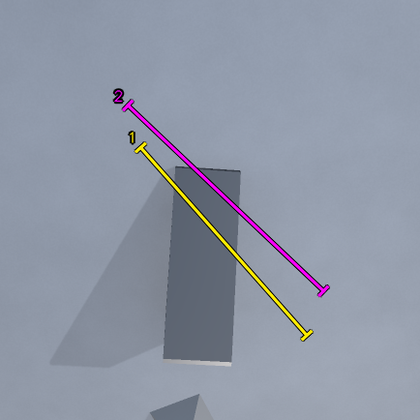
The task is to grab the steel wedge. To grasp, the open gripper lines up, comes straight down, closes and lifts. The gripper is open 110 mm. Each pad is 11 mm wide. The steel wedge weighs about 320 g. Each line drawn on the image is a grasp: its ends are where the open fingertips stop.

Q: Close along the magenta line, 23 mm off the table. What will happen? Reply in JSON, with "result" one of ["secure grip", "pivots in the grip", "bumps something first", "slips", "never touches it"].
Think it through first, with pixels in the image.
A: Open fingertips: (127, 105) and (323, 291)
Way in: clear.
Between the pads: nothing. They close 11 mm short of it.
Answer: {"result": "never touches it"}
